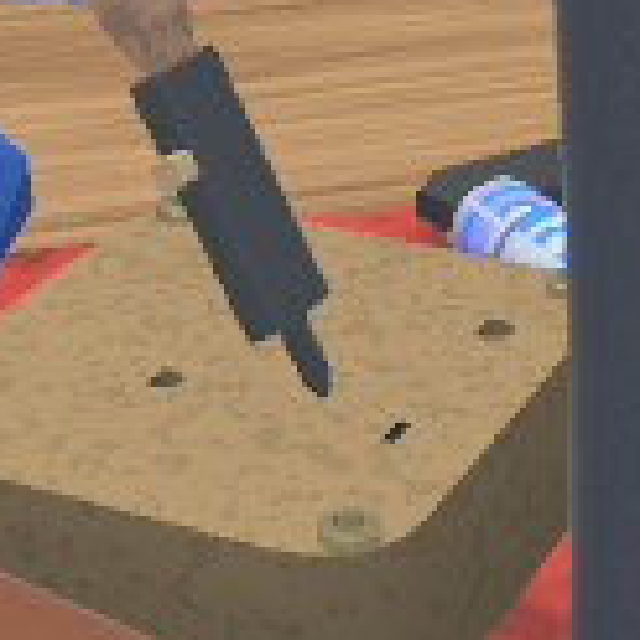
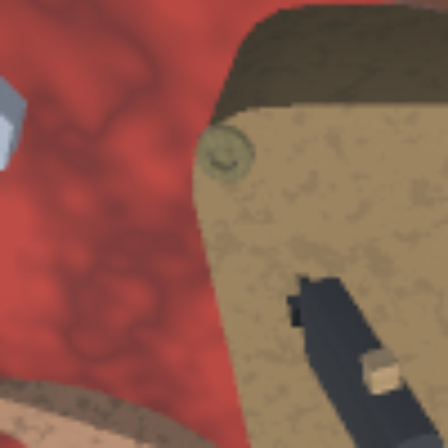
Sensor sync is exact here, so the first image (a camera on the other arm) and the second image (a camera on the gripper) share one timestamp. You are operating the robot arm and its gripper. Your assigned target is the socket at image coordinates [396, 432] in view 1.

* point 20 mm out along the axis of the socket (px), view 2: (269, 407)
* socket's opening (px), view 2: (294, 311)

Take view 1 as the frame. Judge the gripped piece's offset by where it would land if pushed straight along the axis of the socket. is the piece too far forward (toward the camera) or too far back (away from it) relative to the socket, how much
too far forward, 8.7 mm

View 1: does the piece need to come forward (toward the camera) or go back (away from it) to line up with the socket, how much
back, 8.7 mm
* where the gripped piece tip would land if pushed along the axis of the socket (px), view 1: (325, 467)
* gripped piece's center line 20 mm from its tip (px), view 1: (249, 233)

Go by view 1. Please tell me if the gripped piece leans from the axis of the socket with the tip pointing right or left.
right

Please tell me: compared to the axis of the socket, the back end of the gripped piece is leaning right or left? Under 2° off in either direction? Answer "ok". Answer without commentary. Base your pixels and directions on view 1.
left

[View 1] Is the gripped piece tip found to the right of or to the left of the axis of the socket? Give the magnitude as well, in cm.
0.78 cm left

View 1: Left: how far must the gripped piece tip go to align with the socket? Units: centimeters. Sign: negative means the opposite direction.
-0.78

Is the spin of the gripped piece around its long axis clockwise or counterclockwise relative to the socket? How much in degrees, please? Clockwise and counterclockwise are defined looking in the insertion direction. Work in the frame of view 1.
Can't tell exactly from this view: probably between 13° clockwise and 22° counterclockwise. I'd look again from closer, or from another side.
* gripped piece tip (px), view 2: (299, 280)

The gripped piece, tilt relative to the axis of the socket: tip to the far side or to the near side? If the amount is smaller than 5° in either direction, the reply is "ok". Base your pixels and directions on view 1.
near side

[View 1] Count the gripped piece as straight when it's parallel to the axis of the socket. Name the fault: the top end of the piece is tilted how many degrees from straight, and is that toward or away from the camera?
12 degrees away from the camera
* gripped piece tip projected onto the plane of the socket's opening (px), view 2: (309, 240)
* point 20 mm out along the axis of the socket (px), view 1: (398, 272)
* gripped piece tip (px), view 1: (326, 396)
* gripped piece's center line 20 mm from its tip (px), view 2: (354, 372)
